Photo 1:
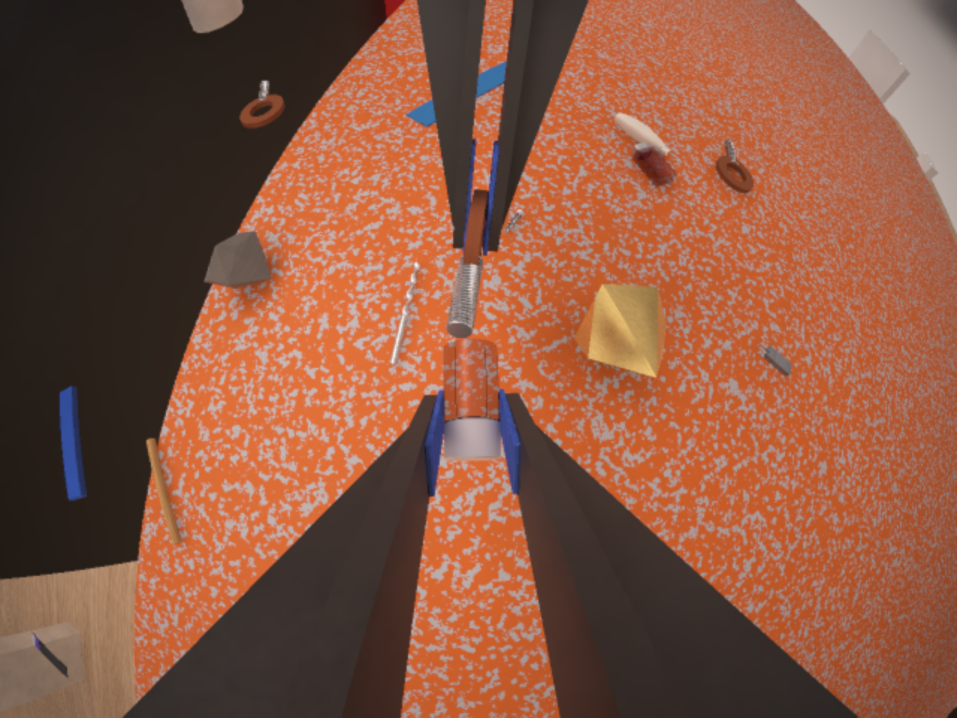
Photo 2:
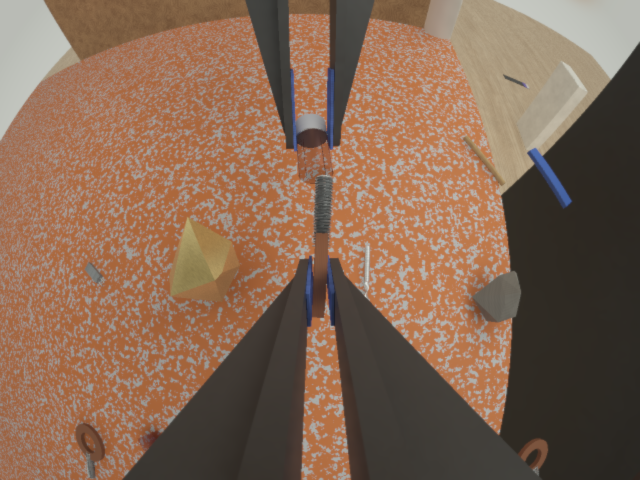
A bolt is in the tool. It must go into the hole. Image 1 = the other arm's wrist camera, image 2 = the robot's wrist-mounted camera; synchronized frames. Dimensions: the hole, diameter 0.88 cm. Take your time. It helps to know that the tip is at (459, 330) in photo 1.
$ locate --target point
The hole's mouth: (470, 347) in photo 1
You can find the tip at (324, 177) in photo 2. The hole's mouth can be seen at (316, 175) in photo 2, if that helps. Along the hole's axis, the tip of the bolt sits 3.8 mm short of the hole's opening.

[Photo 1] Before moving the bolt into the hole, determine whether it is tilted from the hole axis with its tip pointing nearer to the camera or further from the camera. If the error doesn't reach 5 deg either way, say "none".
Nearer

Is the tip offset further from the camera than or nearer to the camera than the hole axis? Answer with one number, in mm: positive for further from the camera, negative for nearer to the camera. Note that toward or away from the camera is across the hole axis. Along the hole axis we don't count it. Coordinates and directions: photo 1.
-3.7

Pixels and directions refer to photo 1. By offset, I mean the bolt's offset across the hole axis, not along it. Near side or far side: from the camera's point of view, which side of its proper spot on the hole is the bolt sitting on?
Near side

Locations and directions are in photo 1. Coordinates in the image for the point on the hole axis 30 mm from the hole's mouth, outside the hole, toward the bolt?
(468, 258)

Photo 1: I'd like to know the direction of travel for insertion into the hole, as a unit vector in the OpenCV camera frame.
[0.03, 0.95, -0.30]

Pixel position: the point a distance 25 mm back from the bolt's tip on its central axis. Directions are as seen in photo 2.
(321, 236)

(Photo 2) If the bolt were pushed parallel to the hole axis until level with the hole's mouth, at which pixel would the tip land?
(323, 170)

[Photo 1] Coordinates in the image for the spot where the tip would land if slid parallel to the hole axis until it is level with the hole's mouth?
(459, 343)

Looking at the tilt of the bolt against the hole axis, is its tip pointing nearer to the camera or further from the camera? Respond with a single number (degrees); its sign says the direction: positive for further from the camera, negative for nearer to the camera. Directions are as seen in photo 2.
-15.4

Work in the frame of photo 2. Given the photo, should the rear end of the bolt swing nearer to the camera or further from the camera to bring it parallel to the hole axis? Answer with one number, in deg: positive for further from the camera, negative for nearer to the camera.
-15.4
